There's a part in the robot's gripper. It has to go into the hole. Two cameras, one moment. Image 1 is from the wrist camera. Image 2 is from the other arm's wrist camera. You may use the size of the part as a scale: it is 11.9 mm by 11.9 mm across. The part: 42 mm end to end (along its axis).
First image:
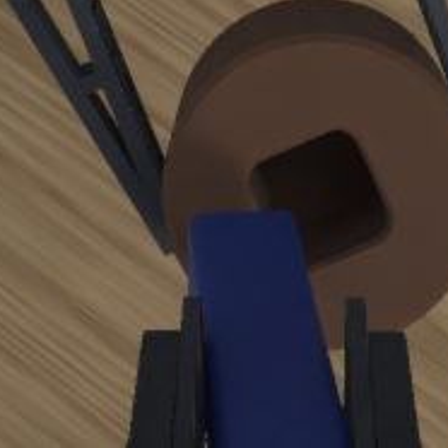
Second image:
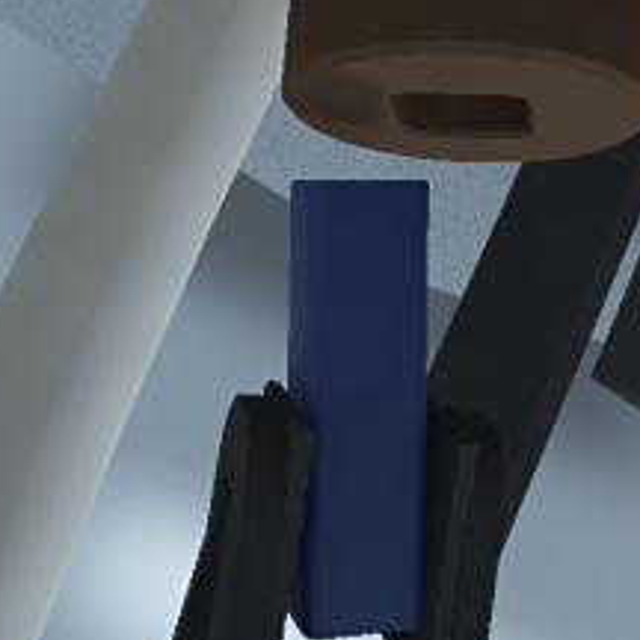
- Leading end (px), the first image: (241, 258)
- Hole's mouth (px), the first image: (318, 201)
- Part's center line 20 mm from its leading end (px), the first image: (260, 362)
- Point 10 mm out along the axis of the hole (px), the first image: (321, 226)
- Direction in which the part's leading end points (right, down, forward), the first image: [-0.09, -0.26, 0.96]
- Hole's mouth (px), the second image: (460, 117)
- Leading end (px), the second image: (359, 179)
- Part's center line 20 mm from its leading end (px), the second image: (355, 382)
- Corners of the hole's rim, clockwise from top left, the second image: (384, 94), (526, 97), (530, 137), (402, 135)
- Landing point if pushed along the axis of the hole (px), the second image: (363, 117)
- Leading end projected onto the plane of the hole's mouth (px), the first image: (242, 240)

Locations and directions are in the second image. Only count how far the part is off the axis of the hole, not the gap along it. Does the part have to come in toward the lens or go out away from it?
in

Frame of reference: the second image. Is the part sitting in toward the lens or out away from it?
out

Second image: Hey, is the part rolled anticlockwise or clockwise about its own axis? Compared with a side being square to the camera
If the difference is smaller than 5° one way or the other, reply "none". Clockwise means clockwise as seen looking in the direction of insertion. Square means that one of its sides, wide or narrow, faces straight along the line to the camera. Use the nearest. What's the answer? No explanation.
Clockwise

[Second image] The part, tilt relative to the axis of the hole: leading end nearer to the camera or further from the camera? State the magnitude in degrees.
14° nearer

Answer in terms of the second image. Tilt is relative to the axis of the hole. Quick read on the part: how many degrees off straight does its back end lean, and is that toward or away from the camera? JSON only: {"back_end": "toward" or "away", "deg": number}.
{"back_end": "away", "deg": 14}

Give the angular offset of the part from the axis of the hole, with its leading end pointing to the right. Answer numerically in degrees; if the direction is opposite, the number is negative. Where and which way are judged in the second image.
-3

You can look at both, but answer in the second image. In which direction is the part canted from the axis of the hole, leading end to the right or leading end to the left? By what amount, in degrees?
3° left

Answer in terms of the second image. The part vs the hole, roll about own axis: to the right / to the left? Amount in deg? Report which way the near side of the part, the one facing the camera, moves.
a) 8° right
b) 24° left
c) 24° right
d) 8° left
c

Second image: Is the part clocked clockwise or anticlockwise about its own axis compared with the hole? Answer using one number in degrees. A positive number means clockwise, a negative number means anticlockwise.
24
